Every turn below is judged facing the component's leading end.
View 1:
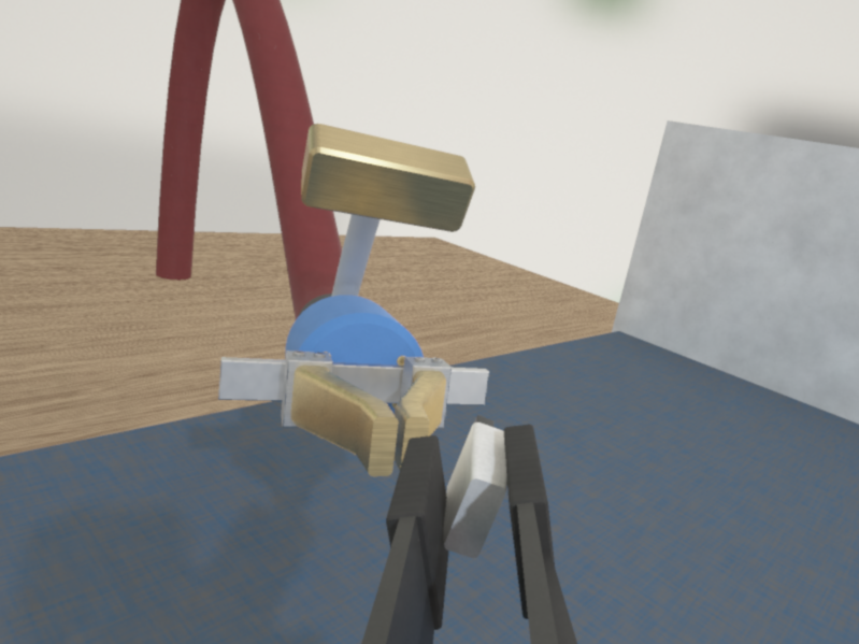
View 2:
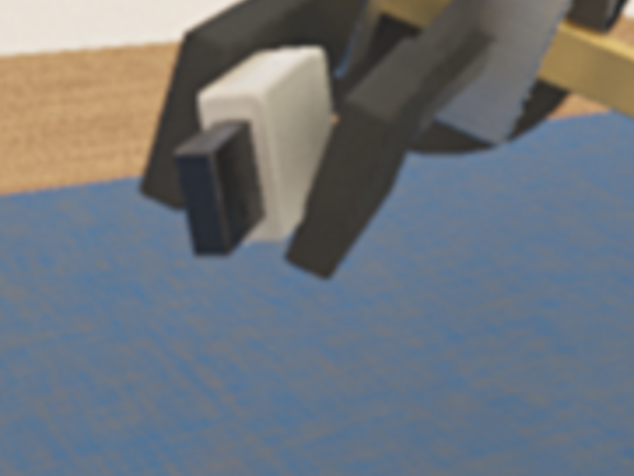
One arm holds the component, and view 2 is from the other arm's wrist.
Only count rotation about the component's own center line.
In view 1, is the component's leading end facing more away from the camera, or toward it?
Away

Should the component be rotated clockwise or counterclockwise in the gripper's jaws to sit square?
Clockwise

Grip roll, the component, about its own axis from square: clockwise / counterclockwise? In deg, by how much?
28° counterclockwise
